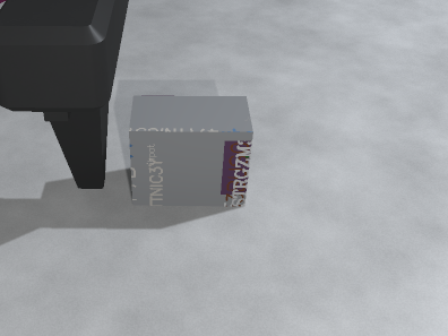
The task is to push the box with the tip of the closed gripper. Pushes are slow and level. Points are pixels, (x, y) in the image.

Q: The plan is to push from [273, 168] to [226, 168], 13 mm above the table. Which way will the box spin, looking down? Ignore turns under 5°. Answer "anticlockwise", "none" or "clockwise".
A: none
